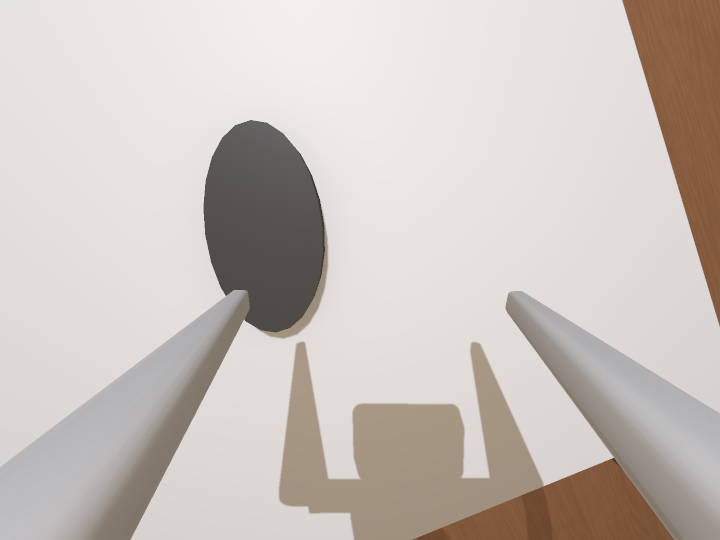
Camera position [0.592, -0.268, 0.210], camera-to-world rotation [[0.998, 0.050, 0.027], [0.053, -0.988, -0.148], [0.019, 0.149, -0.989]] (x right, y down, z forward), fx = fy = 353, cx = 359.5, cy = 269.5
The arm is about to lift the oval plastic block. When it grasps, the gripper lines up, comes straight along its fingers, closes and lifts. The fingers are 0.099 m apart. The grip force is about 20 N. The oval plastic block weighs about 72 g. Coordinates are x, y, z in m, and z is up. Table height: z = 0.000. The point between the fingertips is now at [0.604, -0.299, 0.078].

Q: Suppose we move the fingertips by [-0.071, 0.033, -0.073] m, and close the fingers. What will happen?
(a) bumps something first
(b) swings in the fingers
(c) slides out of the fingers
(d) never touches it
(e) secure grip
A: e

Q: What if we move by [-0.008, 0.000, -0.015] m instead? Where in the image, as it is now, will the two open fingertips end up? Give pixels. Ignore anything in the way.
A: [240, 290] and [473, 291]

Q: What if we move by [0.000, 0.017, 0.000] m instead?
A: [249, 255] and [511, 256]

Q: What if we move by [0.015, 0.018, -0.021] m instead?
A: [297, 250] and [523, 251]

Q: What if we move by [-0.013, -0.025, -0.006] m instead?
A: [222, 354] and [463, 354]

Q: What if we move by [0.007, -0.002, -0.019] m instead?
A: [276, 295] and [502, 296]

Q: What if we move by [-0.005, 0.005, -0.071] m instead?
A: [275, 261] and [446, 262]

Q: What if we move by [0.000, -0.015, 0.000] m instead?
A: [248, 338] and [502, 339]

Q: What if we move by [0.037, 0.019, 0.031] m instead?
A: [348, 267] and [685, 269]
